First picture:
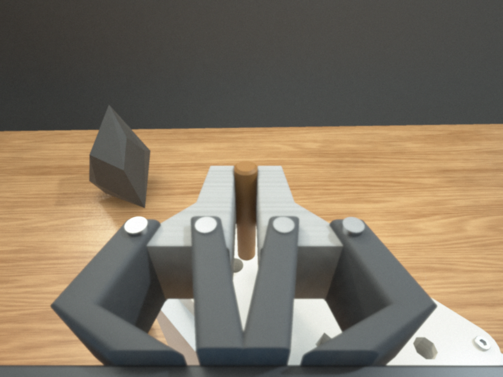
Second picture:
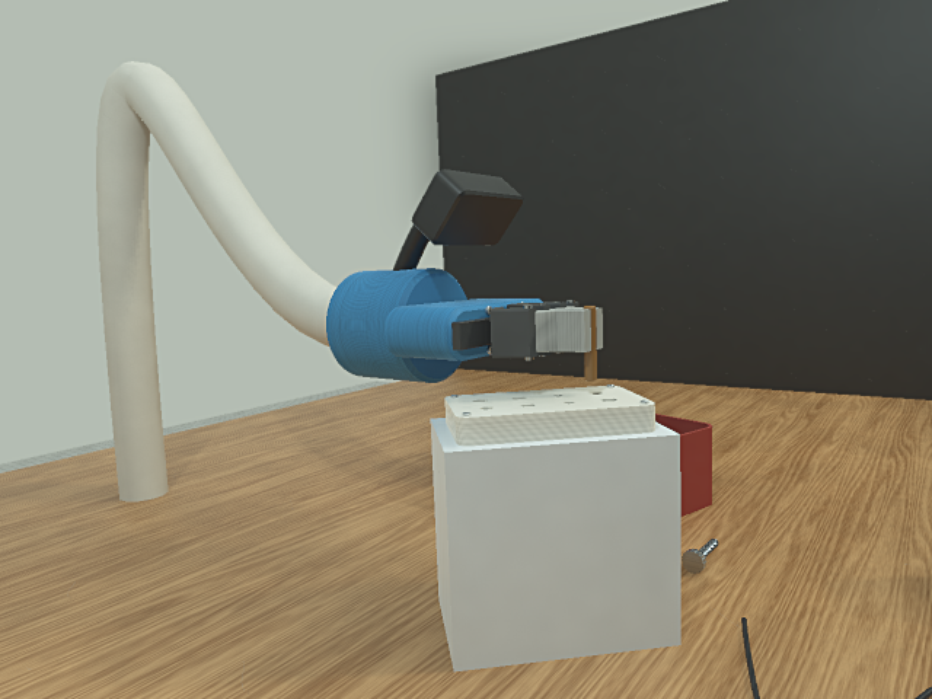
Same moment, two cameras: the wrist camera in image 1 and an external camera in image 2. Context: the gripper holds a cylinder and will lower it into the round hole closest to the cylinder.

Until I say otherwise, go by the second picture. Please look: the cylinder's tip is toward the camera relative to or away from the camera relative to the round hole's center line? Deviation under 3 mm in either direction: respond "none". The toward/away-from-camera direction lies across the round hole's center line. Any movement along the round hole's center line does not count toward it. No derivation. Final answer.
toward
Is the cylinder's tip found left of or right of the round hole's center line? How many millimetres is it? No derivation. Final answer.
2.8 mm left
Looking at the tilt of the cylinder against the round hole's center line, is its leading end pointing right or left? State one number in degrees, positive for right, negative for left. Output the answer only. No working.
0
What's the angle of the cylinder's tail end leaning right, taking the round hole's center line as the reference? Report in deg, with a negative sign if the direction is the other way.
0
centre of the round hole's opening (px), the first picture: [234, 265]
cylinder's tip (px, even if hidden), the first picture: [246, 254]
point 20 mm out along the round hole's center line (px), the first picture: [232, 231]
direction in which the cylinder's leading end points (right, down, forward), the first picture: [0.00, 0.76, 0.65]
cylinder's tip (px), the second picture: [590, 380]
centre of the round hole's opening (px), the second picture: [596, 393]
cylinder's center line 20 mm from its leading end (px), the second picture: [590, 343]
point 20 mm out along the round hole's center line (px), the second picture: [595, 357]
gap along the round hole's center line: 7.7 mm
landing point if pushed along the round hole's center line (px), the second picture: [591, 394]
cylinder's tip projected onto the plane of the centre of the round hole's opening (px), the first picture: [246, 266]
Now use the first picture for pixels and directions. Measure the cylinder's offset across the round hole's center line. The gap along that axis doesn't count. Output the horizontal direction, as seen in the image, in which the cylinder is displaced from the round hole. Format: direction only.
right
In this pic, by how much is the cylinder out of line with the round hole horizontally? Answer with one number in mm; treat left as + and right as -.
-4.6 mm
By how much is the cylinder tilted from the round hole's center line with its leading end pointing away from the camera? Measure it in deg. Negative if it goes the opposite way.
0
